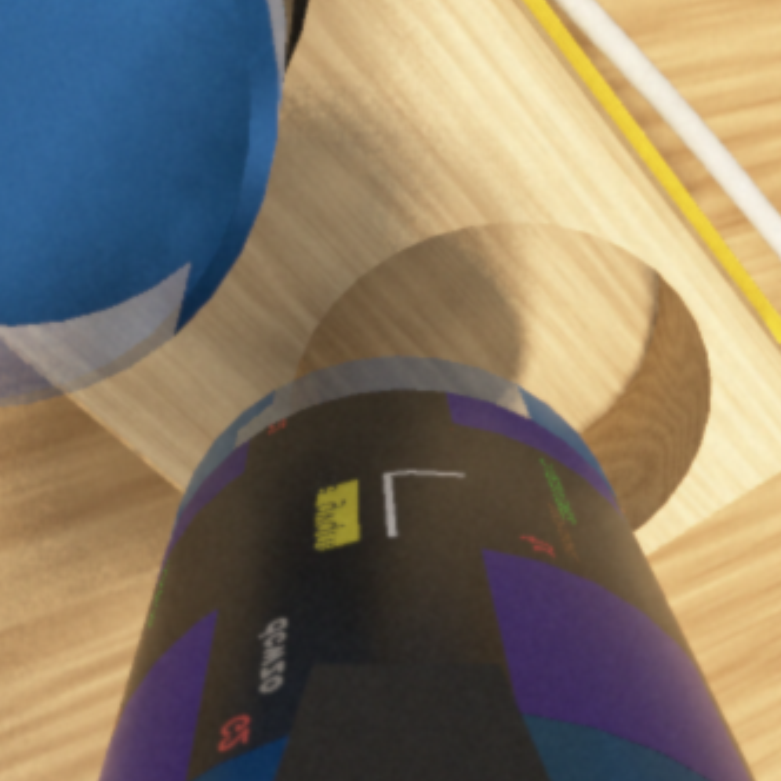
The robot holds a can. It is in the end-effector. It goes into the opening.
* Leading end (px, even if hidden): (396,562)
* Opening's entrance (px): (500,420)
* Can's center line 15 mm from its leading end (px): (402,624)
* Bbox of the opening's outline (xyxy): [290, 222, 710, 582]
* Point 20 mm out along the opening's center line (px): (518,501)
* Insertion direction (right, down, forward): [-0.03, -0.55, 0.83]
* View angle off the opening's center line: 33°
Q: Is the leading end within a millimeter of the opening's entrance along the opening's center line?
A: No
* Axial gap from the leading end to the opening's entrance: 26.4 mm
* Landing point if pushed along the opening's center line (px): (388,449)
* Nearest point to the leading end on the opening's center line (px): (525,530)
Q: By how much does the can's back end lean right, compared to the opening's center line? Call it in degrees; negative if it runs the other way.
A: 1
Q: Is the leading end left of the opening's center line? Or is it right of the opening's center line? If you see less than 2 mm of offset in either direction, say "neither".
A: Left
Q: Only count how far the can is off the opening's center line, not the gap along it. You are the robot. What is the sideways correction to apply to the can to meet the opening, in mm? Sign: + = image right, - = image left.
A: +16.7 mm
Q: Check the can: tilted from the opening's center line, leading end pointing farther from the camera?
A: Yes
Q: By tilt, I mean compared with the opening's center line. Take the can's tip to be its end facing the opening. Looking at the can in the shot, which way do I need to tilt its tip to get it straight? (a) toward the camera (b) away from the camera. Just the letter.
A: a
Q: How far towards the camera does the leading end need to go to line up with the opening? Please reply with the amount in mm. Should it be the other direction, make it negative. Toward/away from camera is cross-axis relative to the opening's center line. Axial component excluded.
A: 2.2
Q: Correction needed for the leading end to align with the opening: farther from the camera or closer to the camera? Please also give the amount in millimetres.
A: 2.2 mm closer
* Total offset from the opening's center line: 16.8 mm
